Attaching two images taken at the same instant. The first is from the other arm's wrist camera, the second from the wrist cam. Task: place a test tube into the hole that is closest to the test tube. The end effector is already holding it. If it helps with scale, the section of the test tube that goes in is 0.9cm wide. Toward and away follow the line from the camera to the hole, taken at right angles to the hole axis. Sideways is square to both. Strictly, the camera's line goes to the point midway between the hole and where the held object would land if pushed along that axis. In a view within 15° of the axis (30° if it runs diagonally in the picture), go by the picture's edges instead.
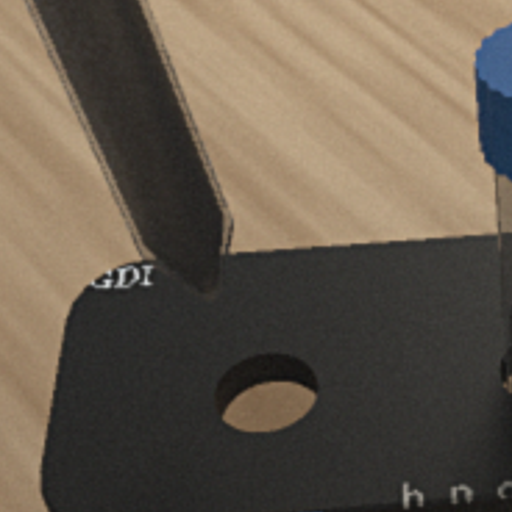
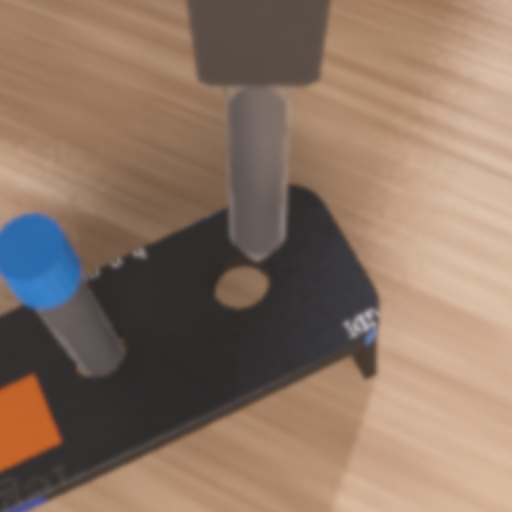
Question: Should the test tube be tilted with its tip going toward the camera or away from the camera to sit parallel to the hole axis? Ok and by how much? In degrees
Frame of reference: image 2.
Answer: away, 1°
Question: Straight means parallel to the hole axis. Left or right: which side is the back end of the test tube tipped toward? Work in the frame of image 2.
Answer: Right
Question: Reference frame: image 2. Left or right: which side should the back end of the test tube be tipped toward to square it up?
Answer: Left
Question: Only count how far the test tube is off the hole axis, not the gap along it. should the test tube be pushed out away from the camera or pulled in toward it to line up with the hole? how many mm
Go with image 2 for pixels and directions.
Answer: pushed out away from the camera, 2.0 mm
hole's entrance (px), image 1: x=266, y=391
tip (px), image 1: x=210, y=291
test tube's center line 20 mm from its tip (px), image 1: x=145, y=139
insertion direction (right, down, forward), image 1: [-0.03, 0.71, 0.70]
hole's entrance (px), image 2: x=239, y=281
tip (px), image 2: x=257, y=254
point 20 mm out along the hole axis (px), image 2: x=224, y=229
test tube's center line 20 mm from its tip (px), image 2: x=257, y=190
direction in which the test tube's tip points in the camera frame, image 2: [0.00, 0.48, 0.88]
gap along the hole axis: 12.3 mm
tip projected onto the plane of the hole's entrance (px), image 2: x=264, y=285
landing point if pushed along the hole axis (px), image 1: x=230, y=373
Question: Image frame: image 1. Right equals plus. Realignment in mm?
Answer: 3.0 mm
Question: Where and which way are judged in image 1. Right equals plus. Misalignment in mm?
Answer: -3.0 mm
